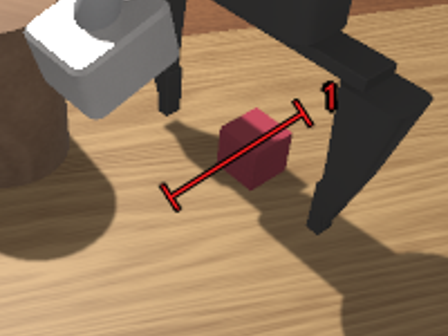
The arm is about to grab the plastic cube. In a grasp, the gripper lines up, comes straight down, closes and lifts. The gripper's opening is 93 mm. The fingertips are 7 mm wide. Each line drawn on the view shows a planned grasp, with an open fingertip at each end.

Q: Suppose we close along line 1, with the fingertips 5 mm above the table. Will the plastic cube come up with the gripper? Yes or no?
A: Yes
